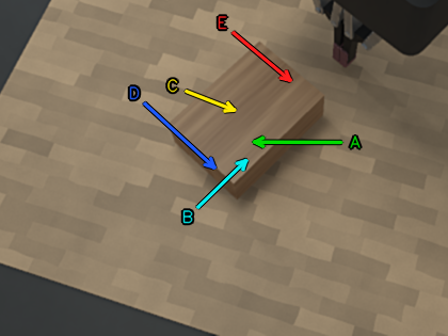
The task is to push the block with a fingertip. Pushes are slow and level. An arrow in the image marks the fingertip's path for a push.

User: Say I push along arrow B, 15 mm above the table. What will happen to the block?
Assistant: It slides, and turns counterclockwise by about 10° (seen from above).
